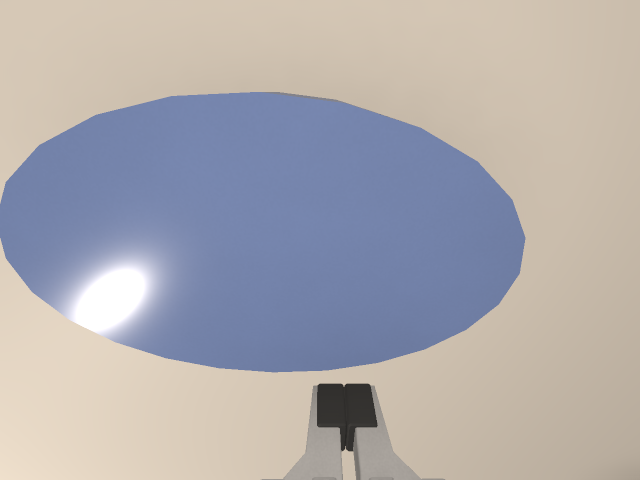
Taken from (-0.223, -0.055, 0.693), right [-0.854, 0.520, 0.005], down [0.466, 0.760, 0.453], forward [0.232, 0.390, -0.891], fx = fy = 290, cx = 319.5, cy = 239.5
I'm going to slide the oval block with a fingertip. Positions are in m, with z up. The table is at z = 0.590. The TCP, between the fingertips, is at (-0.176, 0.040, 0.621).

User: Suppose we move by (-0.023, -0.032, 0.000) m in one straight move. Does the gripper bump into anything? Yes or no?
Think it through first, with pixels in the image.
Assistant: Path of the gripper's tip: (343, 396) to (358, 319)
Height above the table: 0.031 m to 0.031 m
After 0.013 m, a finger hits the oval block at (324, 370).
Answer: Yes

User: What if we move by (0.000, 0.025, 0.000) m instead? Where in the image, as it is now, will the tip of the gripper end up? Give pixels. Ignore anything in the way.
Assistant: (371, 428)

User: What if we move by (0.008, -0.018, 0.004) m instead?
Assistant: (300, 387)

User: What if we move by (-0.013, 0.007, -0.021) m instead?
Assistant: (372, 352)

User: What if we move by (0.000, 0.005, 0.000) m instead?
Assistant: (349, 403)
